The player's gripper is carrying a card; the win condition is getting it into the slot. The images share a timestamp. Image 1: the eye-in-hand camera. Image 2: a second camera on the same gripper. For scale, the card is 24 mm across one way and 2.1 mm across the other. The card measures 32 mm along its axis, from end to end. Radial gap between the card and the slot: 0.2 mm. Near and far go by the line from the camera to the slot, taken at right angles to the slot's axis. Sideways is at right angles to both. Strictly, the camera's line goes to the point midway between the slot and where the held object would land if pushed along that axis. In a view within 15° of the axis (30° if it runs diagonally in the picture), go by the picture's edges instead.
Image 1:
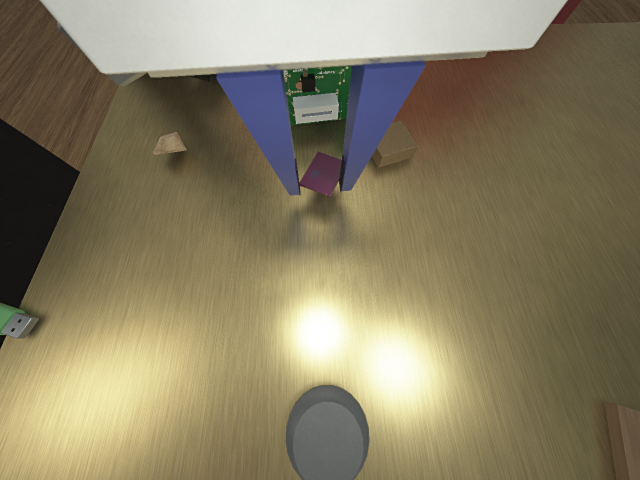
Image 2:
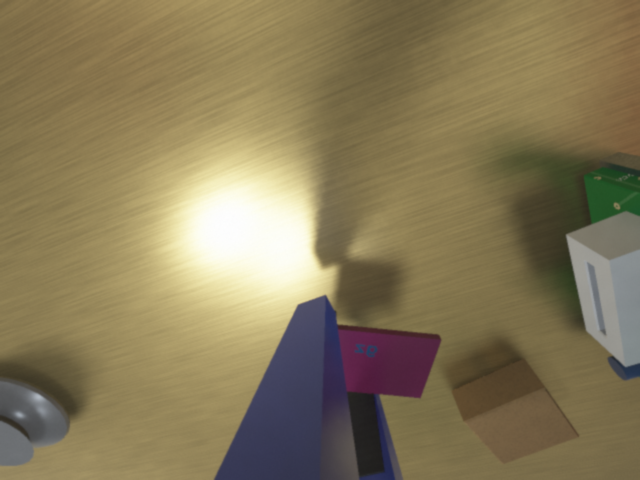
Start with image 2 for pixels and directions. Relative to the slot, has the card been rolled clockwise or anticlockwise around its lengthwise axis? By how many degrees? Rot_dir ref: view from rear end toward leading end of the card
0 degrees
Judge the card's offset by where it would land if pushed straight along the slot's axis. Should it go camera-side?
Yes.
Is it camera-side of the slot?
No.
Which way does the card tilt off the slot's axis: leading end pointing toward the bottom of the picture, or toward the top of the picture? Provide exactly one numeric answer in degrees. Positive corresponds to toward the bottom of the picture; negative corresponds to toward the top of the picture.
21
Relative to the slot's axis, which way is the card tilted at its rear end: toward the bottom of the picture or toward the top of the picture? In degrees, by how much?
up, 21 degrees
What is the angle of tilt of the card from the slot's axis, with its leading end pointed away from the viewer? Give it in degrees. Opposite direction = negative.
27
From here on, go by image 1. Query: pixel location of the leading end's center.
[332, 157]
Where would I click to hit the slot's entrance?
[316, 114]
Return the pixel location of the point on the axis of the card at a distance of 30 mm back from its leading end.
[315, 188]
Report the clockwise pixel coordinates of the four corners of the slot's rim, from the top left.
[301, 114], [331, 111], [331, 114], [302, 117]
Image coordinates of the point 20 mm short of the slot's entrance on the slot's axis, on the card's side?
[320, 132]
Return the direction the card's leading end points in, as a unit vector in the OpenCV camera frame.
[0.41, -0.84, 0.34]
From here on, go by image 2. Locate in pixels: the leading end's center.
[429, 367]
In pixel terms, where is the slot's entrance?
[595, 301]
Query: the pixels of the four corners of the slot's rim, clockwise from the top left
[585, 261], [593, 266], [605, 337], [598, 330]
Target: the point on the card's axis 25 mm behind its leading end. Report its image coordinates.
[345, 359]
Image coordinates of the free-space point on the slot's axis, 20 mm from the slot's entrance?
[515, 328]
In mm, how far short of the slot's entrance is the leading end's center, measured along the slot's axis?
45.5 mm
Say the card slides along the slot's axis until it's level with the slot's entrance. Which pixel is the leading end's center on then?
[596, 312]
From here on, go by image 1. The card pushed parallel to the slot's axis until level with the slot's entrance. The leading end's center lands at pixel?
[322, 114]
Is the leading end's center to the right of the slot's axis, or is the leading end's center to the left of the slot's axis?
right
